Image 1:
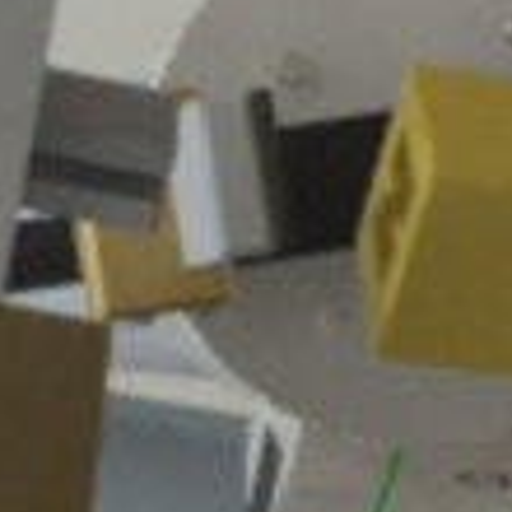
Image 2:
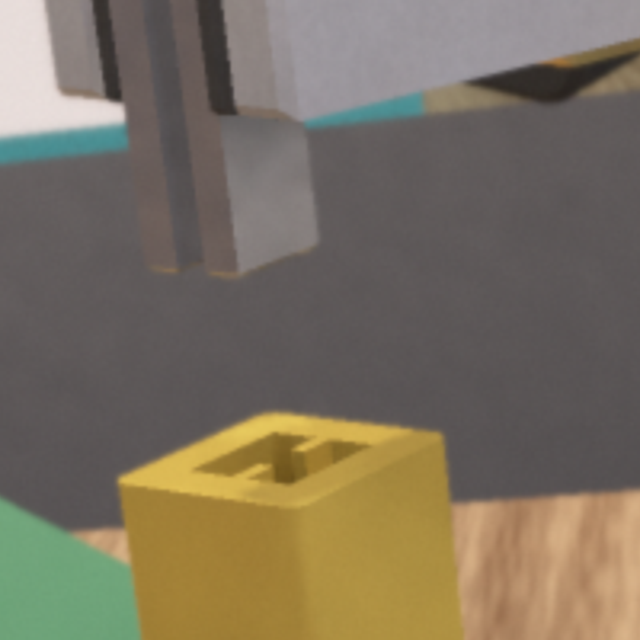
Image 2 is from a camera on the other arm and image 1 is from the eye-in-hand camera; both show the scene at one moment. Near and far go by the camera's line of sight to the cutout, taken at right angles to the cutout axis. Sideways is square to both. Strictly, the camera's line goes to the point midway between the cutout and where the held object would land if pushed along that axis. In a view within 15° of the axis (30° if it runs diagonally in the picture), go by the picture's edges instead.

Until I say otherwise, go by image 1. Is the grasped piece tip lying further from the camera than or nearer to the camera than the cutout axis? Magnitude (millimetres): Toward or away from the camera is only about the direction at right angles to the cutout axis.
6.4 mm further

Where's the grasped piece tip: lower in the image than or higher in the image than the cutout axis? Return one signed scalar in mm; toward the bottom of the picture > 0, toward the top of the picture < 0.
-0.2
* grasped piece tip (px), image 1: (168, 164)
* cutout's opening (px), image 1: (393, 207)
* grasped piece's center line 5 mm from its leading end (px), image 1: (98, 150)
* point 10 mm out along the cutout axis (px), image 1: (249, 182)
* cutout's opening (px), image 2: (281, 457)
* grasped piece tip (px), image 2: (233, 259)
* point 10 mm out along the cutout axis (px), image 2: (263, 311)
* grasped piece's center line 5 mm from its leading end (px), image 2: (222, 180)
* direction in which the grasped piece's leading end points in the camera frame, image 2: [0.10, 0.95, 0.30]
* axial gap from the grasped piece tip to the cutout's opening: 15.0 mm
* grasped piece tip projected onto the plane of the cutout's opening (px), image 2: (262, 489)
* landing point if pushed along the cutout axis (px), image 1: (375, 201)

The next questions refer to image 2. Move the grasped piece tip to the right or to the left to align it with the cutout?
right

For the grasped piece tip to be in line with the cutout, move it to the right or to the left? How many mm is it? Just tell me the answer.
1.5 mm right
